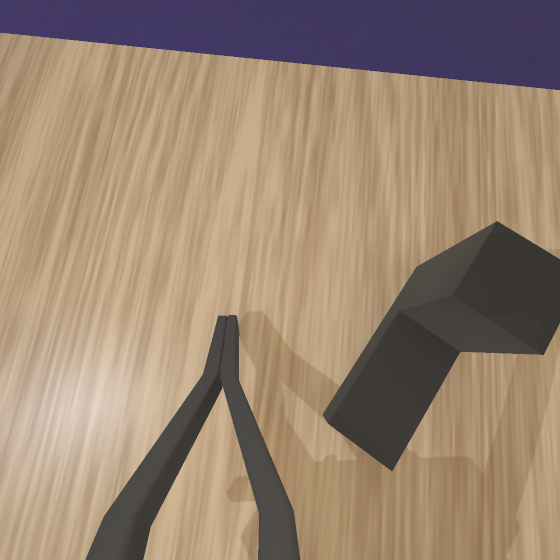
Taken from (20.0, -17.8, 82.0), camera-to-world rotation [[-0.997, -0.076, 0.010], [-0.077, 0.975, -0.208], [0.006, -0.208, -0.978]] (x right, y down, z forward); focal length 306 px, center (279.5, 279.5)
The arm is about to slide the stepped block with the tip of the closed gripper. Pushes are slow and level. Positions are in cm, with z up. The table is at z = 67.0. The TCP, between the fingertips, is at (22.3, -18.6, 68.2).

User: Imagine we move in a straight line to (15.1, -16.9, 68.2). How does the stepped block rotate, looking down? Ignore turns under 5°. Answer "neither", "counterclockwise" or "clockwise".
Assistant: counterclockwise
